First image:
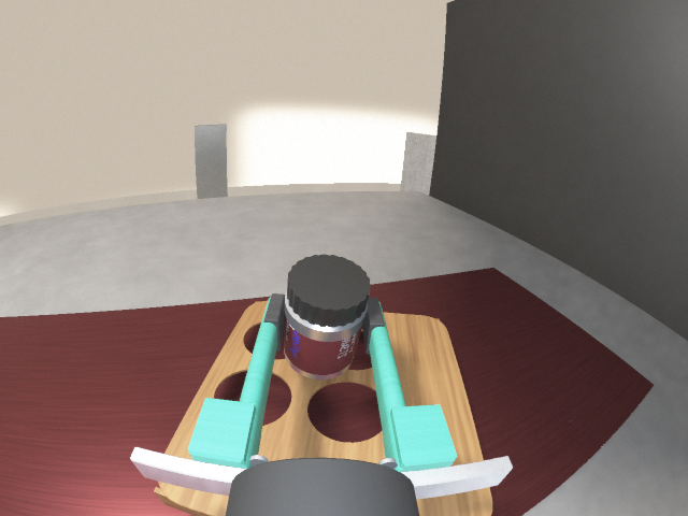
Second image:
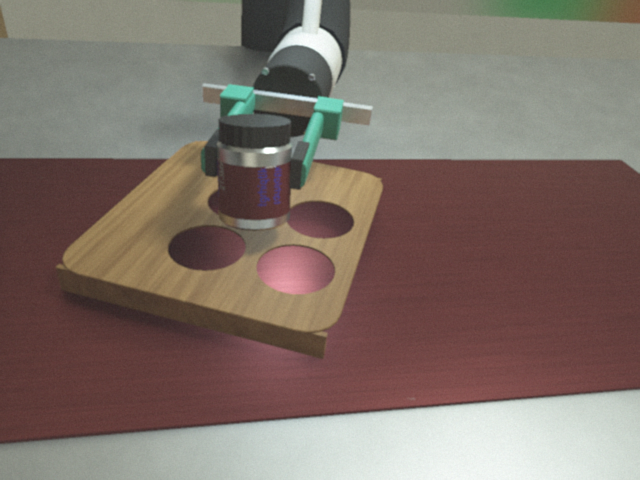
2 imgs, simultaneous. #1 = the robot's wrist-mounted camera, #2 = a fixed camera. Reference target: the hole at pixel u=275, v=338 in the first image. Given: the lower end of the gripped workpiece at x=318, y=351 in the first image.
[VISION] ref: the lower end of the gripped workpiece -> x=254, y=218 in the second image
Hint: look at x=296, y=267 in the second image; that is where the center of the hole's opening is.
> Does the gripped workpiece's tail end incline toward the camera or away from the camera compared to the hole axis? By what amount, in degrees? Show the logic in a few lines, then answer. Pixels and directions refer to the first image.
Leading end at x=318, y=351
50 mm back along its center line: x=327, y=294
If it were straight, that would be at x=321, y=281
The difference has a component of 10.8 px toward the camera
At about 0.96 px/mm, that's 10.8 / 0.96 = 11.3 mm
Its tail end leans asin(11.3 / 50) = 13° that way, so its leading end points away from the camera
Answer: Toward, 13 degrees
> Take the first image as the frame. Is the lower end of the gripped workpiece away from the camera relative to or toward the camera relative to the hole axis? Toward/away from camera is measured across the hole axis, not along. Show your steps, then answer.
The first image: leading end at x=318, y=351, hole at x=275, y=338
The second image: leading end at x=254, y=218, hole at x=296, y=267
Let g be the gap along the axis, d the offset away from the first image's camera, and s the offset to the right in the first image
s ≈ 28.5 mm
In the first image it looks -10.3 mm out along the axis: 0.78 g + 0.63 d - 0.05 s = -10.3
In the second image it looks 27.7 mm out along the axis: 0.78 g - 0.63 d + 0.01 s = 27.7
Solving: g = 11.9 mm, d = -28.8 mm
Answer: Toward
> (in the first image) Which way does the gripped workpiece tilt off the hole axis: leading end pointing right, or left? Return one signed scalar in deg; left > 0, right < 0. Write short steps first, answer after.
Leading end at x=318, y=351
50 mm back along its center line: x=327, y=294
If it were straight, that would be at x=321, y=281
The difference has a component of 4.7 px right
At about 1.89 px/mm, that's 4.7 / 1.89 = 2.5 mm
Its tail end leans asin(2.5 / 50) = 3° that way, so its leading end points left
Answer: 3
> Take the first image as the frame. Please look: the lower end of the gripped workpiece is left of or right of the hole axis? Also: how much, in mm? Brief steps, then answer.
Leading end at x=318, y=351, hole at x=275, y=338
Gap along the axis ≈ 11.9 mm
Pushed straight in, it lands at x=318, y=365
Its miss has a component of 42.1 px right
Scale that way ≈ 1.47 px/mm
Offset = 42.1 / 1.47 = 28.6 mm
Answer: Right, 28.6 mm
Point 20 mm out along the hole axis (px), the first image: x=274, y=315
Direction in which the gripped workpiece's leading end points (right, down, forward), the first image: [-0.14, 0.79, 0.60]
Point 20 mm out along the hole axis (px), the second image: x=298, y=240
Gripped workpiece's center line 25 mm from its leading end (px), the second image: x=254, y=179
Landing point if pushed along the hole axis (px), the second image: x=254, y=234
